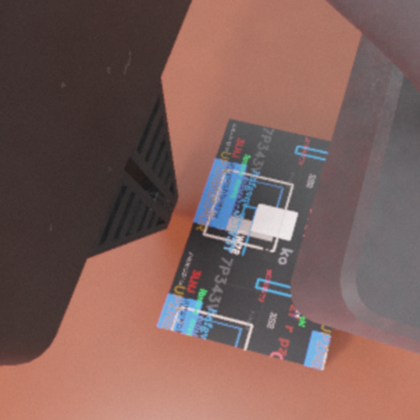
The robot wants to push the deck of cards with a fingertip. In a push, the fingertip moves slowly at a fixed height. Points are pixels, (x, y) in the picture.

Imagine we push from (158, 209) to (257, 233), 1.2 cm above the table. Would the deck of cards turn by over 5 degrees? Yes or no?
No
